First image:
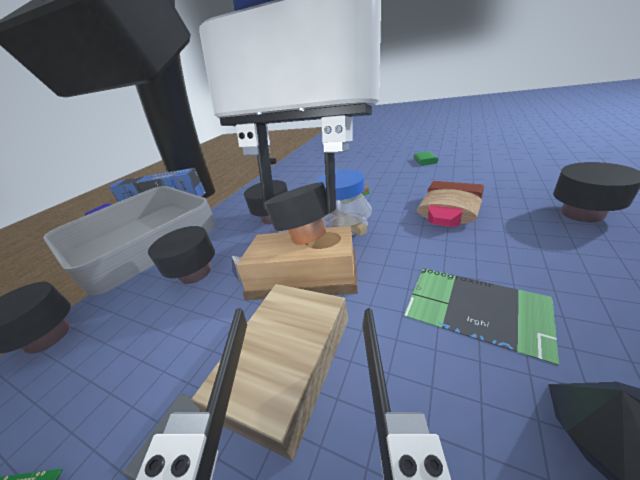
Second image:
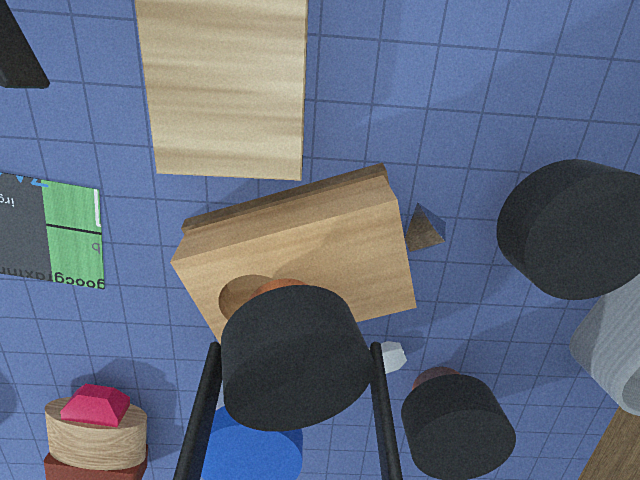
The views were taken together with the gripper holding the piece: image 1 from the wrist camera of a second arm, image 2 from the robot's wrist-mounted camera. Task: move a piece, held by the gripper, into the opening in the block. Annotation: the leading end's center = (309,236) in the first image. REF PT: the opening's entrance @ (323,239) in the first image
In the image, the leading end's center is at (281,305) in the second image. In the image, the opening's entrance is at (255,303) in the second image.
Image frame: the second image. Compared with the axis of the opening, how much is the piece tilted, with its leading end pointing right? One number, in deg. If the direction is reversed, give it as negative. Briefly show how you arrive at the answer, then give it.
Leading end at (281,305)
30 mm back along its center line: (295,361)
If it were straight, that would be at (278,360)
The difference has a component of 17.2 px right
At about 2.73 px/mm, that's 17.2 / 2.73 = 6.3 mm
Its rear end leans asin(6.3 / 30) = 12° that way, so its leading end points left
So: -12

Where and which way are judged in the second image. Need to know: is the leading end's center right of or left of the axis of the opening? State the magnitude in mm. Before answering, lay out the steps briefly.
Leading end at (281,305), opening at (255,303)
Gap along the axis ≈ 3.3 mm
Pushed straight in, it lands at (281,300)
Its miss has a component of 26.1 px right
Scale that way ≈ 2.28 px/mm
Offset = 26.1 / 2.28 = 11.4 mm
So: right, 11.4 mm

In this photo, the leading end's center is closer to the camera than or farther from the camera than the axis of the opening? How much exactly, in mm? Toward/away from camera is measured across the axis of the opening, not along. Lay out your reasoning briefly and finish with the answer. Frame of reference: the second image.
The second image: leading end at (281,305), opening at (255,303)
The first image: leading end at (309,236), opening at (323,239)
Let g be the gap along the axis, d the offset away from the second image's camera, and s the offset to the right in the second image
s ≈ 11.5 mm
In the second image it looks -0.6 mm out along the axis: 0.65 g + 0.76 d - 0.04 s = -0.6
In the first image it looks 4.5 mm out along the axis: 0.9 g + 0.37 d + 0.24 s = 4.5
Solving: g = 3.1 mm, d = -2.8 mm
So: closer, 2.8 mm
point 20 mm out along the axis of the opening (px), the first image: (319,219)
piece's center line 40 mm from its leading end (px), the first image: (294,194)
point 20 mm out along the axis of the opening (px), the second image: (250,337)
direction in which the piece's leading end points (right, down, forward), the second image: [-0.25, -0.56, 0.79]
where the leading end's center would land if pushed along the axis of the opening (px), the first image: (310,240)
